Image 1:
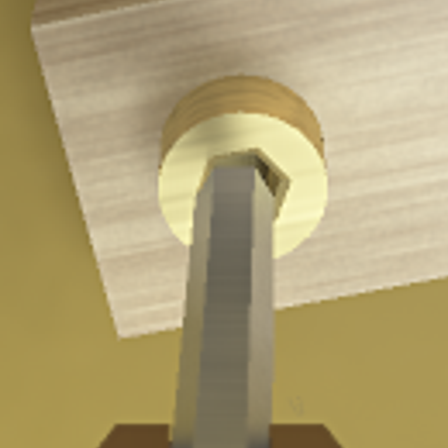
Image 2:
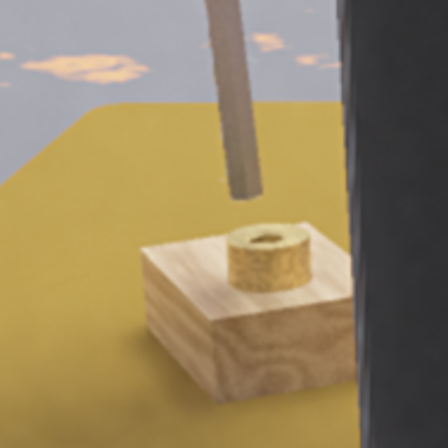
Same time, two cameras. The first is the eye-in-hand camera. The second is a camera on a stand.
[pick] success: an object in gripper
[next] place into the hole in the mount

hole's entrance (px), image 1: [242, 189]
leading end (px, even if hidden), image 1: [234, 196]
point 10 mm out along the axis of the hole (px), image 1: [244, 237]
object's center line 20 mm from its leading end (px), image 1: [229, 290]
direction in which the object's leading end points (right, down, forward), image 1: [0.03, -0.44, 0.90]
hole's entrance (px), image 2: [267, 236]
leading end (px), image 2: [246, 196]
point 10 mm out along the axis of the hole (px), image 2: [264, 187]
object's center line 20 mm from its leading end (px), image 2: [234, 98]
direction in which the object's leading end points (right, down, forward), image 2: [0.11, 0.95, 0.30]
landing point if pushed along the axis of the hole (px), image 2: [249, 239]
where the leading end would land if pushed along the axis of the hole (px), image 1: [234, 155]
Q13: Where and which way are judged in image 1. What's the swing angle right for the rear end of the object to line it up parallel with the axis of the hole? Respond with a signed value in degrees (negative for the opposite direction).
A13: 2
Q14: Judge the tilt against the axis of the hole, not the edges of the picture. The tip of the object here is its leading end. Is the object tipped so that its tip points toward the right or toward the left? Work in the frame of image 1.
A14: Its tip points toward the right.
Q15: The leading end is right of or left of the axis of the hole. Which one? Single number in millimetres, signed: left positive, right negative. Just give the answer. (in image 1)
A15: 0.8
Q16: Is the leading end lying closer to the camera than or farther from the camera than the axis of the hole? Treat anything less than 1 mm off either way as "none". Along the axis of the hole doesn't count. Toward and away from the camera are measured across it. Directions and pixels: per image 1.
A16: closer
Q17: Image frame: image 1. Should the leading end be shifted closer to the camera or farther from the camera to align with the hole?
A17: farther
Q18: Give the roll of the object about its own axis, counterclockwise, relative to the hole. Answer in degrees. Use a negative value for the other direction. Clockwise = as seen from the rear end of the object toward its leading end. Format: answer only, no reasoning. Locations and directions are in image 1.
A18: -12
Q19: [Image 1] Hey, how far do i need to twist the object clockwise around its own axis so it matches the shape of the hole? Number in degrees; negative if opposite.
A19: -12
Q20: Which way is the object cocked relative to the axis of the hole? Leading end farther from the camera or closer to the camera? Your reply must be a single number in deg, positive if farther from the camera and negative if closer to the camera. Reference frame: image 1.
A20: 3
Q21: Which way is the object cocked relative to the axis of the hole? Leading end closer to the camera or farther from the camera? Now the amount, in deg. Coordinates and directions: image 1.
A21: 3° farther
